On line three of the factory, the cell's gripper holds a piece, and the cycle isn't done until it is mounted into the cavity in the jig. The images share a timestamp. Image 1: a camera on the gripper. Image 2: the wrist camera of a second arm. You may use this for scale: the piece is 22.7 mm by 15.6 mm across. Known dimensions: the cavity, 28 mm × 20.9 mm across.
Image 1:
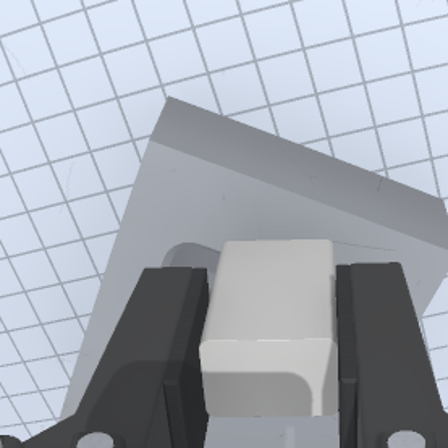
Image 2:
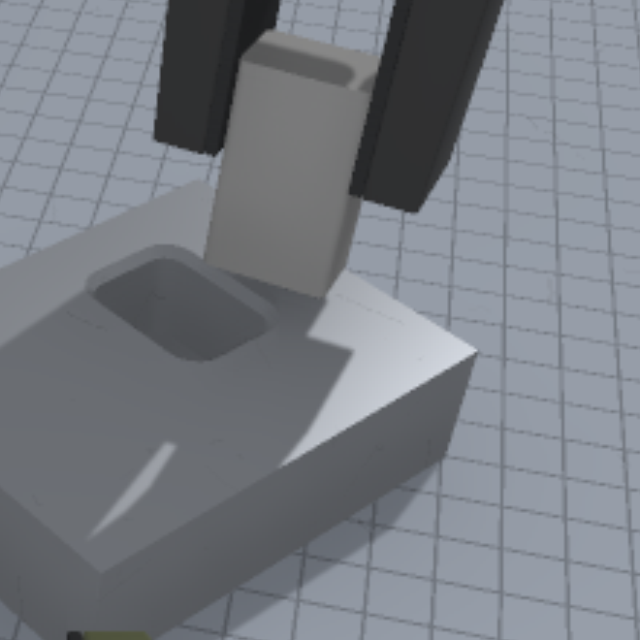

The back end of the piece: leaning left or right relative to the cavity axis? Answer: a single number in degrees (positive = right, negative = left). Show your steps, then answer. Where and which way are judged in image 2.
Tip at (274, 261)
30 mm back along its center line: (309, 105)
If it were straight, that would be at (303, 111)
The difference has a component of 5.2 px right
At about 6.12 px/mm, that's 5.2 / 6.12 = 0.8 mm
Its back end leans asin(0.8 / 30) = 2° that way, so its tip points left
So: 2

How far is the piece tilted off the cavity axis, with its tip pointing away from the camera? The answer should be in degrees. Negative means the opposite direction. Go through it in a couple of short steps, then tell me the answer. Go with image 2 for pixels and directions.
If it were straight, the piece would be seen about 56° from end-on
It's seen about 61° from end-on
Its back end leans 61 - 56 = 5° away from the camera, so its tip points toward the camera
So: -5

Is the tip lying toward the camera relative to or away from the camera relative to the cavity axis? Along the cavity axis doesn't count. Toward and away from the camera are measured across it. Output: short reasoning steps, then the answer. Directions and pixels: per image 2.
Image 2: tip at (274, 261), cavity at (180, 300)
Image 1: tip at (278, 274), cavity at (224, 303)
Let g be the gap along the axis, d the offset away from image 2's camera, and s the offset to the right in image 2
s ≈ 15.3 mm
In image 2 it looks 8.8 mm out along the axis: 0.81 g + 0.58 d - 0.02 s = 8.8
In image 1 it looks -7.7 mm out along the axis: 0.58 g - 0.72 d - 0.38 s = -7.7
Solving: g = 5.9 mm, d = 7.4 mm
So: away

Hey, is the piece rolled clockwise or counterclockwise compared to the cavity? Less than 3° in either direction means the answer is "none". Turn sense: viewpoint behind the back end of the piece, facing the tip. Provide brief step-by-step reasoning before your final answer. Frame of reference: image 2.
Across its tip, its midline runs from (215, 243) to (336, 280)
Matched to the cavity, that would run from (228, 234) to (323, 290)
So it's rolled about 24° counterclockwise
So: counterclockwise

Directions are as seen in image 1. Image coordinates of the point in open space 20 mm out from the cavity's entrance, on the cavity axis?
(214, 360)

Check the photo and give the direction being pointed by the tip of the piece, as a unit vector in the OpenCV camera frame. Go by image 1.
[0.02, -0.42, 0.91]

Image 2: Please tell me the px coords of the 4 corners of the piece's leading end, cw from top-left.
(229, 225), (348, 261), (323, 300), (200, 262)

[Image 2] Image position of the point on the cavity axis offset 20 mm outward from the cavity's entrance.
(194, 205)

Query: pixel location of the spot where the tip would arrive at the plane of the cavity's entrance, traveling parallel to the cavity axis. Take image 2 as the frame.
(269, 288)

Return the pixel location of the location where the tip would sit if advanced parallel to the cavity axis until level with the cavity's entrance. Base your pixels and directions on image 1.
(280, 259)

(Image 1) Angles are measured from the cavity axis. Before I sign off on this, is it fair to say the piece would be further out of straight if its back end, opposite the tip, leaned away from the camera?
No

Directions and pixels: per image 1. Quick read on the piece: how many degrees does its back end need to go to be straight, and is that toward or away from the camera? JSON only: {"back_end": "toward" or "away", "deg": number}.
{"back_end": "away", "deg": 5}
